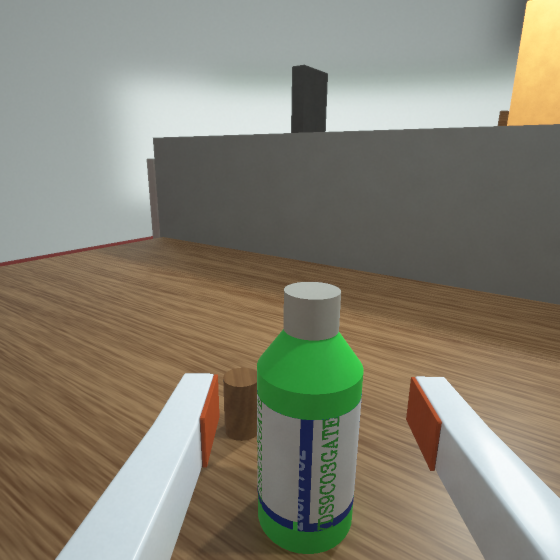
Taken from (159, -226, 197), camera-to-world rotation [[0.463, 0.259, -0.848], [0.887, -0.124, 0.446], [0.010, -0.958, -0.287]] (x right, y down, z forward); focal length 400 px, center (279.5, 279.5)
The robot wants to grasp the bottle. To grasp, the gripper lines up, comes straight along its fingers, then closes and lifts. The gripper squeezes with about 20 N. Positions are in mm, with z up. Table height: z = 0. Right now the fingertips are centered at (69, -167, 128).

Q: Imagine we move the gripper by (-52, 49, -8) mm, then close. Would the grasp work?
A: No.
